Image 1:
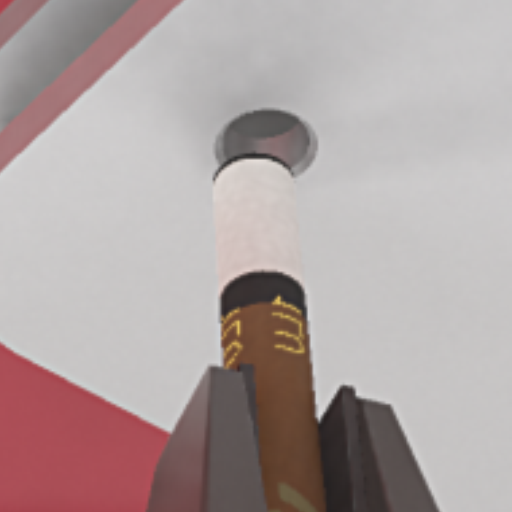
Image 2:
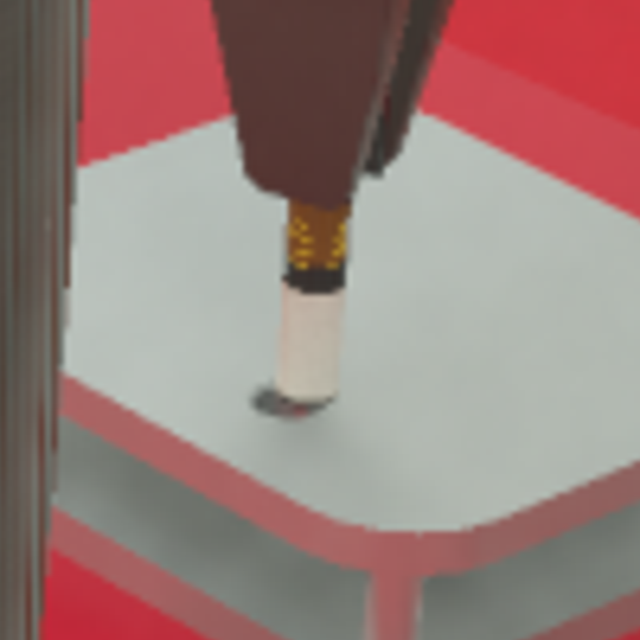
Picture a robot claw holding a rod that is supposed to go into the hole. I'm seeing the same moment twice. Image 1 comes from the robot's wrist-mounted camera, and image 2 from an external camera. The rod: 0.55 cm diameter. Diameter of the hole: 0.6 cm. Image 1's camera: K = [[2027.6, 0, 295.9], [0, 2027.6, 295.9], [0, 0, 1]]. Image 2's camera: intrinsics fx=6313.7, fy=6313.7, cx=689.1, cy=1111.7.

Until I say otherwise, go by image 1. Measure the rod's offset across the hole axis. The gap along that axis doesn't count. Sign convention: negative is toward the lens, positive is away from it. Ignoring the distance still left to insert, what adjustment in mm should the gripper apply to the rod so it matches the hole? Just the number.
-1.9
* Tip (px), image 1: (253, 183)
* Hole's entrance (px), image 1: (266, 147)
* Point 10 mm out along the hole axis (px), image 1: (274, 253)
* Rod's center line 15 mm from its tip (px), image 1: (265, 346)
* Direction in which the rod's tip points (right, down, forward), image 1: [-0.07, -0.72, 0.69]
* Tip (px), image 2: (306, 392)
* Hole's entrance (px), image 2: (285, 400)
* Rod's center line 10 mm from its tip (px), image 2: (313, 291)
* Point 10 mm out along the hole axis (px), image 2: (292, 299)
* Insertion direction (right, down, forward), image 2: [-0.10, 0.83, 0.55]
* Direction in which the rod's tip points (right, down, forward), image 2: [-0.09, 0.83, 0.55]
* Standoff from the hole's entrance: 1.4 mm
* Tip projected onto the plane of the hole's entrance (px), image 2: (305, 406)
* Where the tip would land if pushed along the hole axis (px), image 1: (252, 169)
